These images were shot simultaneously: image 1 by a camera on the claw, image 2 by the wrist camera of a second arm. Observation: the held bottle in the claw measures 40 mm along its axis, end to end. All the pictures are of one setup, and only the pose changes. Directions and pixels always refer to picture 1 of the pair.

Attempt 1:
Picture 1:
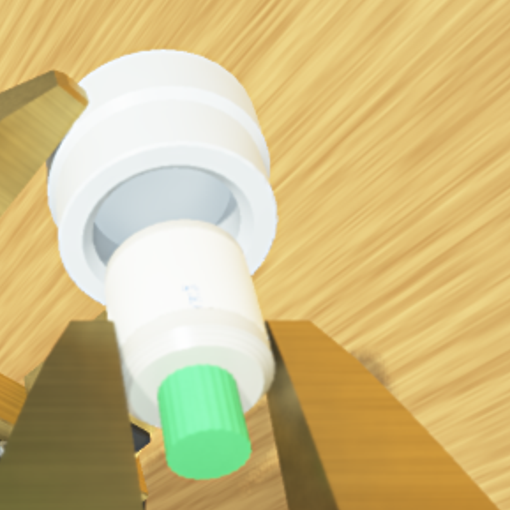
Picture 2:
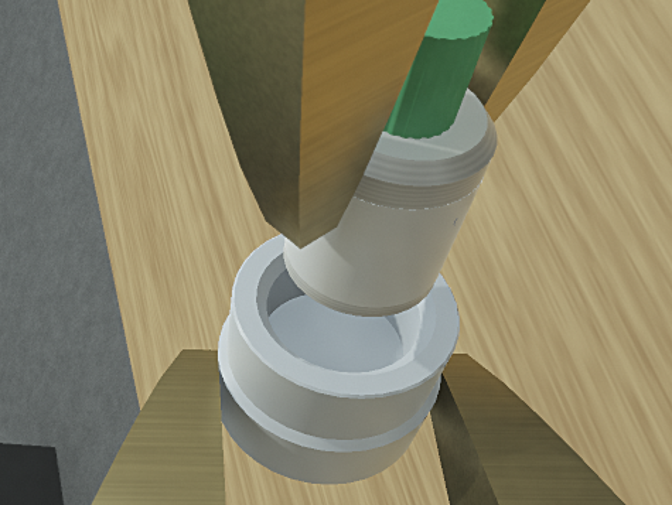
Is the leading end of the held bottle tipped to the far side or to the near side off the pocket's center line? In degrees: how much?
0 degrees

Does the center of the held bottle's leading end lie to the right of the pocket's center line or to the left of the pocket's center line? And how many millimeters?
0.0 mm
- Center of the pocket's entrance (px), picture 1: (167, 238)

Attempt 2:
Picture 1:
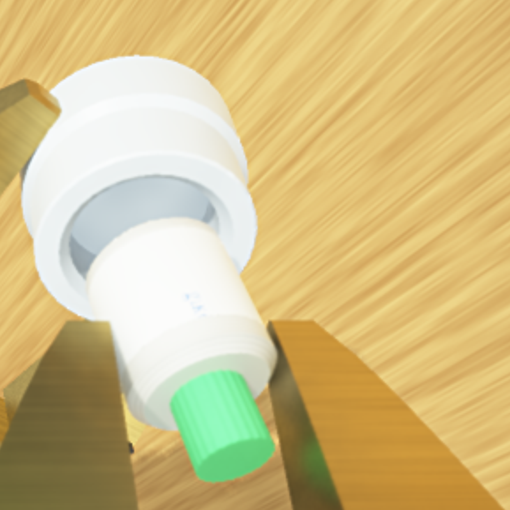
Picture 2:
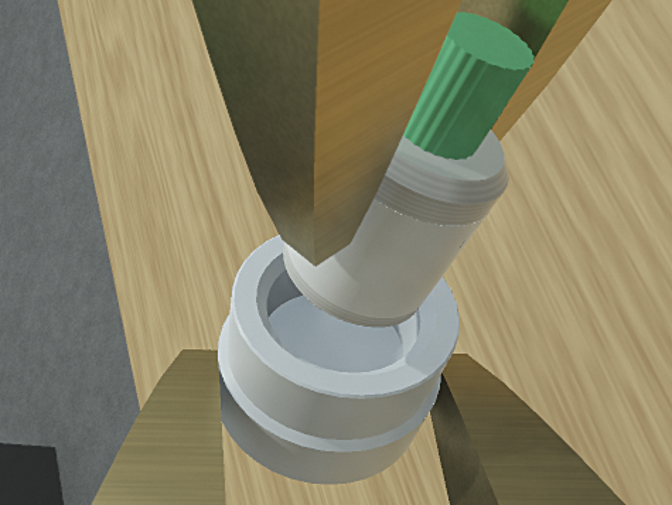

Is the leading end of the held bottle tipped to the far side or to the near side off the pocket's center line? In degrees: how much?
9 degrees to the near side

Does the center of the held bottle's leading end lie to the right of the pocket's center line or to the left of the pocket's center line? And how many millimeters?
0.3 mm right
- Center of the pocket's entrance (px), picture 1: (145, 248)
